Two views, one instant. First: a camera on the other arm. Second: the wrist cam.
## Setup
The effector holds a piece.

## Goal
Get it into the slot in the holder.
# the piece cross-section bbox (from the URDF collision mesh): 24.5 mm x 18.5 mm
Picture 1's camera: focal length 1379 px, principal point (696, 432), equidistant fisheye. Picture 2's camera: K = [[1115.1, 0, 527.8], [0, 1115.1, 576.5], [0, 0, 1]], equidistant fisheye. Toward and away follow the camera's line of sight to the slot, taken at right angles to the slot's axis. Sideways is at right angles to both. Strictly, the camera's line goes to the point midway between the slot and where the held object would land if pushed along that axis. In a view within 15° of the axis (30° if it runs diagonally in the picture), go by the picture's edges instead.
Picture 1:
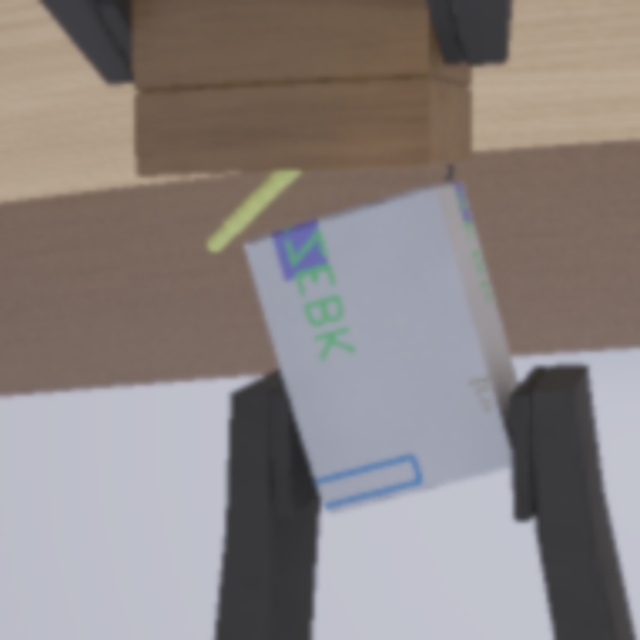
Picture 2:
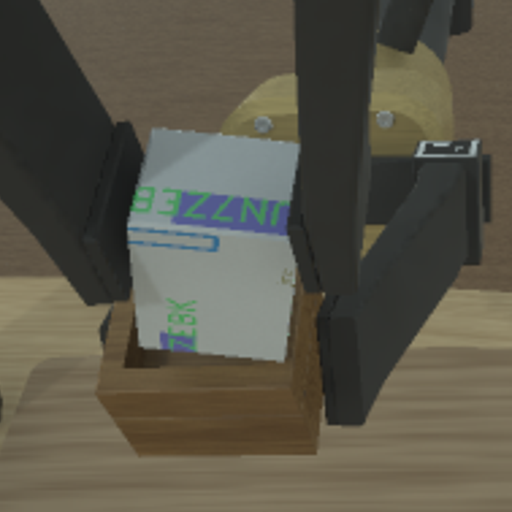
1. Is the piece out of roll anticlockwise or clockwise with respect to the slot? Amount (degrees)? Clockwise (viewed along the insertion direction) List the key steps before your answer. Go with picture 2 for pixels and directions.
Across its leading end, its midline runs from (152, 302) to (286, 316)
Matched to the slot, that would run from (152, 302) to (286, 316)
So it's rolled about 0°
Answer: 0 degrees
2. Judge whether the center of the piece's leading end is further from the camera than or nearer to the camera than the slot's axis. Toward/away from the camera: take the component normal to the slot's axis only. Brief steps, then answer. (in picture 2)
Picture 2: leading end at (219, 309), slot at (201, 317)
Picture 1: leading end at (355, 208), slot at (313, 168)
Let g be the gap along the axis, d the offset away from picture 2's camera, and s the offset to the right in picture 2
s ≈ 3.3 mm
In picture 2 it looks -0.1 mm out along the axis: 0.6 g + 0.8 d - 0.01 s = -0.1
In picture 1 it looks 5.2 mm out along the axis: 1.0 g + 0.01 d + 0.01 s = 5.2
Solving: g = 5.2 mm, d = -4.0 mm
Answer: nearer
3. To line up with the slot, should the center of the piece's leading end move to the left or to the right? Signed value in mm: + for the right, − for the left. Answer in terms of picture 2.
-3.3
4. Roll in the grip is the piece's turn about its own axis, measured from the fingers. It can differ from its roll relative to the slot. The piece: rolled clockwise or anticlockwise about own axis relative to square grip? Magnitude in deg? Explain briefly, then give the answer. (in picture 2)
Across its leading end, its midline runs from (152, 302) to (286, 316)
Square in the fingers, that would run from (152, 302) to (286, 316)
So it's rolled about 0°
Answer: 0 degrees
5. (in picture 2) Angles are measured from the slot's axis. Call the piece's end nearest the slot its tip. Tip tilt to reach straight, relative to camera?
7° toward the camera.
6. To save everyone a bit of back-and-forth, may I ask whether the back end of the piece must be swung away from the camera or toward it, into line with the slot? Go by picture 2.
Away
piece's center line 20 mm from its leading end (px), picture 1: (399, 361)
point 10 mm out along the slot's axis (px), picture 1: (315, 248)
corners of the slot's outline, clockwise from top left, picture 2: (142, 273), (280, 267), (266, 364), (122, 369)
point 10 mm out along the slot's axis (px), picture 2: (186, 285)
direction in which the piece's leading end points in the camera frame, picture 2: [-0.25, 0.32, 0.91]
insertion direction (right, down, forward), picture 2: [0.00, 0.34, 0.94]
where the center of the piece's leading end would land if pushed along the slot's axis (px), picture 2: (226, 325)
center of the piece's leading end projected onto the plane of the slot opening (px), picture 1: (354, 166)
